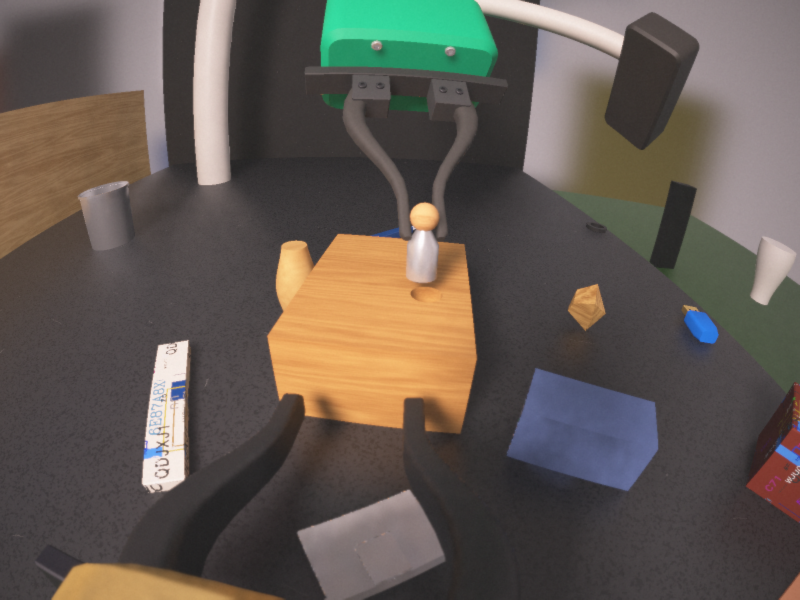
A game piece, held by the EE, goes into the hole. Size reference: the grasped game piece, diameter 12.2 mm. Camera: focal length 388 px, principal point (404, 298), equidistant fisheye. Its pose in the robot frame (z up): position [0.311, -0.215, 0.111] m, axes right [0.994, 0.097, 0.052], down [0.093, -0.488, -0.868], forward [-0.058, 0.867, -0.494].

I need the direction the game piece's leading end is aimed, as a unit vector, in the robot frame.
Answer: [0.02, -0.06, -1.00]
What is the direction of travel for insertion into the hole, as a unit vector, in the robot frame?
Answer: [0.00, 0.00, -1.00]
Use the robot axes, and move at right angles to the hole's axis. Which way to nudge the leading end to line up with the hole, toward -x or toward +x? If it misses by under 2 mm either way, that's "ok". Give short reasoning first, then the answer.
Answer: Move to the right ≈ 2.7 mm, along [1.00, 0.01, 0.00]
Move away from the viewer ≈ -1.5 mm, along [-0.01, 1.00, 0.00]
x: 2.7 × 1.0 + -1.5 × -0.01 = 2.7 mm
Final answer: +x
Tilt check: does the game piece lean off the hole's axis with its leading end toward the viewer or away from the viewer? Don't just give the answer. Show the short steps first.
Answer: If it were straight, the game piece would be seen about 64° from end-on
It's seen about 67° from end-on
Its upper end leans 67 - 64 = 3° away from the viewer, so its leading end points toward the viewer
Final answer: Toward
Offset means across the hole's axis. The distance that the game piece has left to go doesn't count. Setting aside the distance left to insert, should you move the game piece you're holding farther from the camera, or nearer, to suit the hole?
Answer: Nearer
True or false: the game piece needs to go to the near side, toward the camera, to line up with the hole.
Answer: True
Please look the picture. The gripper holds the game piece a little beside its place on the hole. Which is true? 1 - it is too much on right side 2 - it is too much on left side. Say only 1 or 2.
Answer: 2
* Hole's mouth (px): (426, 294)
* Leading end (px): (421, 277)
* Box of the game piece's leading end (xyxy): [407, 272, 435, 283]
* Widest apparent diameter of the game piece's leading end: 28 px
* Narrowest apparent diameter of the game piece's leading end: 11 px
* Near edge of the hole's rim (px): (425, 302)
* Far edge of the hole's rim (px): (426, 286)
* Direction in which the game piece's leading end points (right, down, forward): [-0.04, 0.90, 0.44]
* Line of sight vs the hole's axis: 61°
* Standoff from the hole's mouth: 6.6 mm
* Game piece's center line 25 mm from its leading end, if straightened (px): (425, 217)
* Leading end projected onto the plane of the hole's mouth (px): (419, 292)
